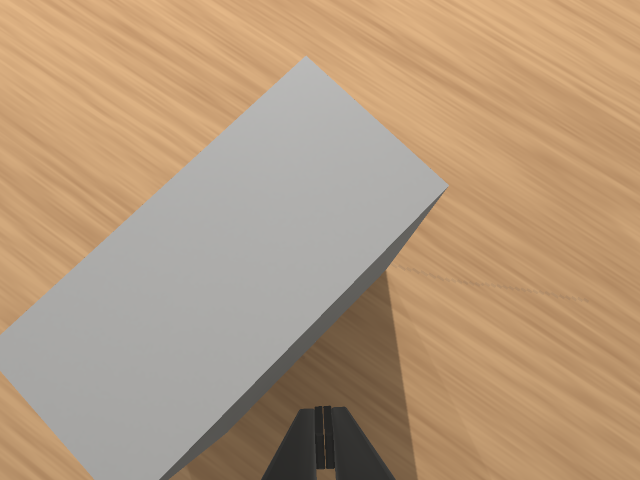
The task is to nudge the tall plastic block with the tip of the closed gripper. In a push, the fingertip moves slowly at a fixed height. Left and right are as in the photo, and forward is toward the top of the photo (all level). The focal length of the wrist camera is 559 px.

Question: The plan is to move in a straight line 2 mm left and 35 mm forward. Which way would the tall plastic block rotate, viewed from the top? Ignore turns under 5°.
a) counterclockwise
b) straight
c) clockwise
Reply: a
